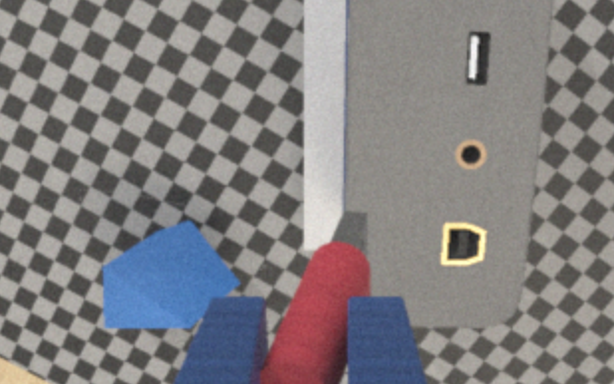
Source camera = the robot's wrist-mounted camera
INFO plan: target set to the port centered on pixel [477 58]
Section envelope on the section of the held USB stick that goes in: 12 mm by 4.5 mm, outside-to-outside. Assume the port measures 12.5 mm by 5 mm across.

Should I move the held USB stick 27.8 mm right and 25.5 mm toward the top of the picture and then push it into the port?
No. Swing the held USB stick's back end 13° right and 9° toward the top of the picture, pivoting on its leading end. Then make that move, and push it straight in.

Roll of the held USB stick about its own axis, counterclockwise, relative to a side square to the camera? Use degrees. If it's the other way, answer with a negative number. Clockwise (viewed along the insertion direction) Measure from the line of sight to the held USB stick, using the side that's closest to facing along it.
19
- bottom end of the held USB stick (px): (356, 239)
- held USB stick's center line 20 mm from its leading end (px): (330, 303)
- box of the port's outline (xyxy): [465, 31, 490, 85]
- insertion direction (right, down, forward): [0.00, -0.54, 0.84]

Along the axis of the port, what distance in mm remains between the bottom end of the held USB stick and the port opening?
Can't tell exactly from nearly end-on: probably 42 to 62 mm. A look from the side would help.
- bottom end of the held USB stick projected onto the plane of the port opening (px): (353, 162)
